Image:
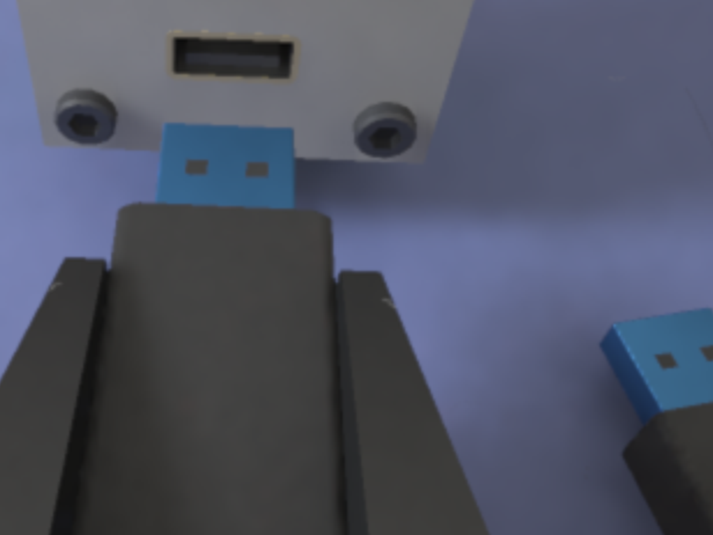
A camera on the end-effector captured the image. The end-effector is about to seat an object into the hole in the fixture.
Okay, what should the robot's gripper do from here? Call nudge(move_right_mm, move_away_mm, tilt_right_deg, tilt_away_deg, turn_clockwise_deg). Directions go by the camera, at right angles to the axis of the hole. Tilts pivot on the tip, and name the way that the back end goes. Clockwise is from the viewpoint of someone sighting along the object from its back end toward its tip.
nudge(0.0, 0.1, 0, 0, 0)
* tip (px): (228, 141)
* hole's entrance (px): (232, 58)
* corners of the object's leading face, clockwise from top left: (163, 120), (294, 126), (290, 161), (164, 155)
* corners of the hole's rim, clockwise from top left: (171, 36), (294, 41), (290, 79), (172, 73)
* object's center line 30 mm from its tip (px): (214, 431)
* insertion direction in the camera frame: [0.05, -0.80, 0.60]
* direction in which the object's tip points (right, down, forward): [0.05, -0.80, 0.59]
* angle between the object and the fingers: 0.1°
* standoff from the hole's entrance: 1.22 cm
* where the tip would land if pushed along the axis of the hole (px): (232, 57)
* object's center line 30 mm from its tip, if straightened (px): (214, 431)
